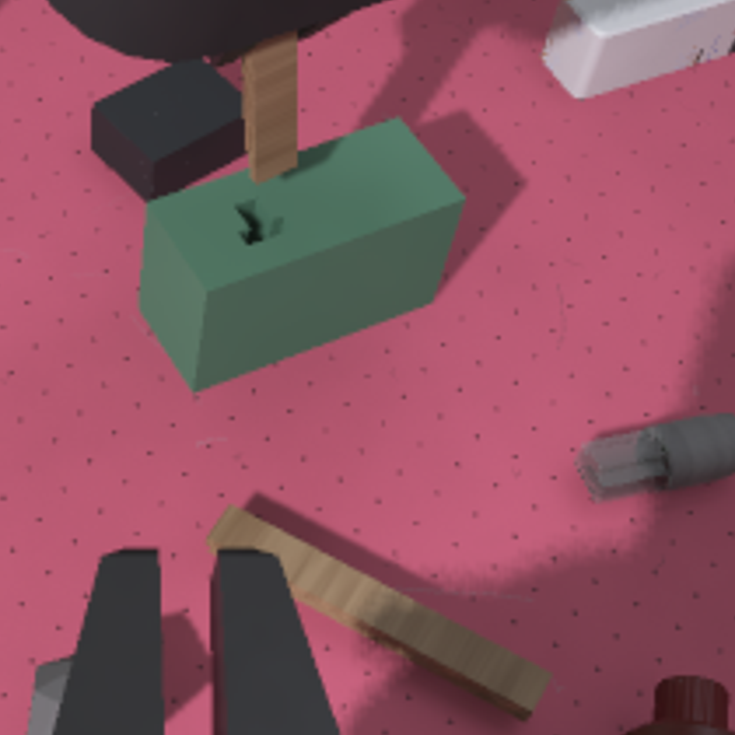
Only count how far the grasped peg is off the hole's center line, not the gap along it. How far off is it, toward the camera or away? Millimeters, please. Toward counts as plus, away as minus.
-7 mm
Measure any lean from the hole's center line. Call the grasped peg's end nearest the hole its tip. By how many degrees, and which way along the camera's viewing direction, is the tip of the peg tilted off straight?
5° away from the camera
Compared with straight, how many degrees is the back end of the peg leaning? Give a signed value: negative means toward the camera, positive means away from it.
-5°
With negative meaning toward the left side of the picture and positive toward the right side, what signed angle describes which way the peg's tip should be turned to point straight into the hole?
-7°
